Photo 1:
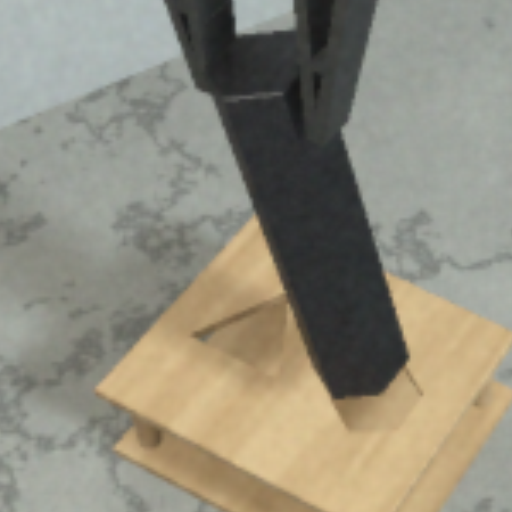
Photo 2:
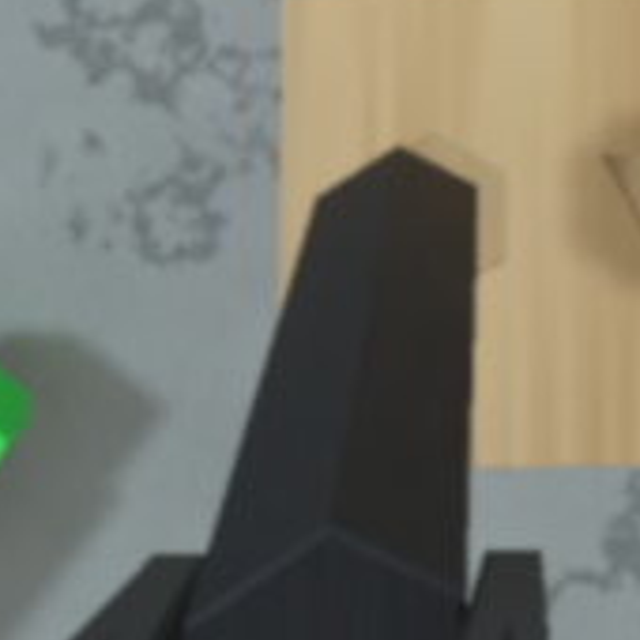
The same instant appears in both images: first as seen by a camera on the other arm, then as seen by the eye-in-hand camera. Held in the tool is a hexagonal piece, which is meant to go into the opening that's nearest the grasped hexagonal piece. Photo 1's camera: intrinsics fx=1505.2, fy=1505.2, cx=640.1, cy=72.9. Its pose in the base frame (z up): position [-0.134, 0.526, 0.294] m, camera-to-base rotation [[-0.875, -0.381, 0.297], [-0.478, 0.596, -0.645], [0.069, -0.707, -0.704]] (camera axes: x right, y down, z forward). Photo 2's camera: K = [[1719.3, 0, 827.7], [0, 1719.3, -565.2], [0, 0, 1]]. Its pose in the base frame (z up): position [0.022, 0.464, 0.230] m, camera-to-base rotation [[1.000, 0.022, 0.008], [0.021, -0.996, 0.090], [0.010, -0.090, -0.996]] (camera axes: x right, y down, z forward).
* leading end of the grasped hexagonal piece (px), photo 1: [362, 363]
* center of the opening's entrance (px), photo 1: [375, 395]
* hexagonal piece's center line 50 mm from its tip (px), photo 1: [300, 183]
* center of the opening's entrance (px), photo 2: [432, 217]
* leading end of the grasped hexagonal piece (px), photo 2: [396, 237]
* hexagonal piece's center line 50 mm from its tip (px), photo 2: [359, 470]
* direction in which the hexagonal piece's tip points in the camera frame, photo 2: [-0.19, 0.10, 0.98]
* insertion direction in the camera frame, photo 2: [-0.01, 0.09, 1.00]
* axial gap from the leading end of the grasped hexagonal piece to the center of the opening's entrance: 16.1 mm
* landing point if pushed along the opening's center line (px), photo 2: [430, 185]
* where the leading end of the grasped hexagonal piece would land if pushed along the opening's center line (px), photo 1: [366, 408]

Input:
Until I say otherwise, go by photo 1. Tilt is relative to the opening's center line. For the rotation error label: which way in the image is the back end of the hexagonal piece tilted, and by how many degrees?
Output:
Left, 8°

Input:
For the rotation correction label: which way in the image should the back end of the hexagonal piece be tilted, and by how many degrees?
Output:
Right, 8°

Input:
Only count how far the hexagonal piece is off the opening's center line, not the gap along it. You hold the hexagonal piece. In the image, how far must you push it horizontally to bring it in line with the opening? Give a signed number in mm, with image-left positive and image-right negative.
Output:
-2.1 mm

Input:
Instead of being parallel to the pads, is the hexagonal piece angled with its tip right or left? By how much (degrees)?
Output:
right, 10 degrees

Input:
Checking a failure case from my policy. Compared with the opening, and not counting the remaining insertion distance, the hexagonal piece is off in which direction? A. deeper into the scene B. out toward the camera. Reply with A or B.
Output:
B

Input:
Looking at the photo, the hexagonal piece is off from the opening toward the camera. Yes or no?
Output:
Yes

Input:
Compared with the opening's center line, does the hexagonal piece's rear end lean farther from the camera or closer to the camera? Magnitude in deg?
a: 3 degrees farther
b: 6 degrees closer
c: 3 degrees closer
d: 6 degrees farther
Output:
d

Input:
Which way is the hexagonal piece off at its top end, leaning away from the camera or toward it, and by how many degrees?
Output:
Away from the camera, 6°

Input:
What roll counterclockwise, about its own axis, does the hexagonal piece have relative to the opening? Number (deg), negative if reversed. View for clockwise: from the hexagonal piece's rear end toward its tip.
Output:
0
